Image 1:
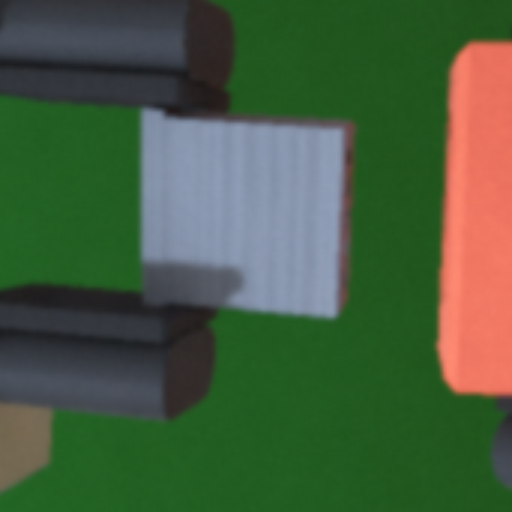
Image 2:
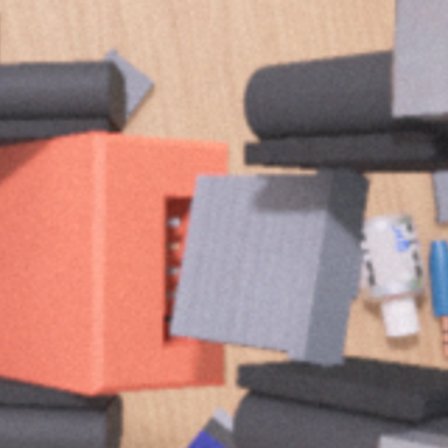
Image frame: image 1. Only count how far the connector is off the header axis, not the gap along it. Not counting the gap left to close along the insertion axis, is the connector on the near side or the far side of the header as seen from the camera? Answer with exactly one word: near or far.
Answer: near

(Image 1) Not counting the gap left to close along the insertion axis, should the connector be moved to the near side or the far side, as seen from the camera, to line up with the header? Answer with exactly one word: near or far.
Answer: far

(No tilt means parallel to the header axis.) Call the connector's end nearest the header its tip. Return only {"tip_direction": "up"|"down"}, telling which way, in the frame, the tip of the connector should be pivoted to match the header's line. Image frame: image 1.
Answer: {"tip_direction": "up"}

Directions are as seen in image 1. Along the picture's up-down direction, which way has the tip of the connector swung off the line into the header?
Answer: Downward

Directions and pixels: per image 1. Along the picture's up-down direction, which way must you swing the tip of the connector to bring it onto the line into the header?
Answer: Upward

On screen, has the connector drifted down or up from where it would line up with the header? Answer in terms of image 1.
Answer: Down

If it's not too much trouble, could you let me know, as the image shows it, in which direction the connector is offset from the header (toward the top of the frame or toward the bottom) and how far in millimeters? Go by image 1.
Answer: Toward the bottom of the frame, 2 mm

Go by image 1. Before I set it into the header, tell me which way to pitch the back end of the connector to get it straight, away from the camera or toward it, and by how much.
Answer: Toward the camera by 6°

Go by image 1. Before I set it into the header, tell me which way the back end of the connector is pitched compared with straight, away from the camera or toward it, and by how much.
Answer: Away from the camera by 6°

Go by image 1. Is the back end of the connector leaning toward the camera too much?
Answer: No
